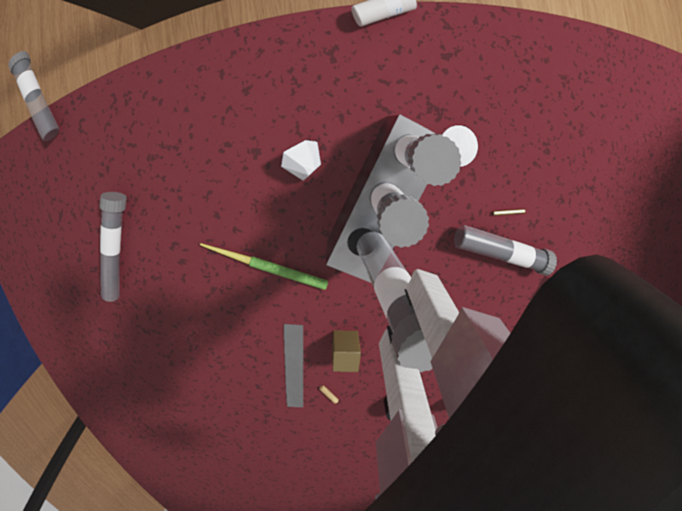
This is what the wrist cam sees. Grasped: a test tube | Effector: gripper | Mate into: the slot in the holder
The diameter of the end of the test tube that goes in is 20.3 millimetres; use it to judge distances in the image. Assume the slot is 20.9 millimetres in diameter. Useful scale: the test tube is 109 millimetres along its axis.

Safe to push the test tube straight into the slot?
Not yet. Tilt the test tube's back end 5° to the left and 4° toward the viewer, pivoting on its leading end. Move the test tube 0.54 cm to the left and 0.22 cm toward the viewer. Then push it straight in.
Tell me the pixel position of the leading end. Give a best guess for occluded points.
(371, 245)
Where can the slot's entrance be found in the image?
(362, 242)
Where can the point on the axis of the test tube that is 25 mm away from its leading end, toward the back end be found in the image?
(379, 261)
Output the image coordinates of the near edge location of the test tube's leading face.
(367, 233)
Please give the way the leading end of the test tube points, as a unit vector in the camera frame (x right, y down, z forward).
[-0.13, -0.42, 0.90]
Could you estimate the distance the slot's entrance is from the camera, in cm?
22.9 cm
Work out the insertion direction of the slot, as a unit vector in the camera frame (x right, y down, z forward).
[-0.03, -0.39, 0.92]
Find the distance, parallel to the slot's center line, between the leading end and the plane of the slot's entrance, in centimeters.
0.47 cm
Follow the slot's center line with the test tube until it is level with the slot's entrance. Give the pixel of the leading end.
(370, 242)
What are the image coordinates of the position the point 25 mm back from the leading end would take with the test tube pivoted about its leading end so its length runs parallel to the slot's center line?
(376, 259)
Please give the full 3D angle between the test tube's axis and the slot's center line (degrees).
6
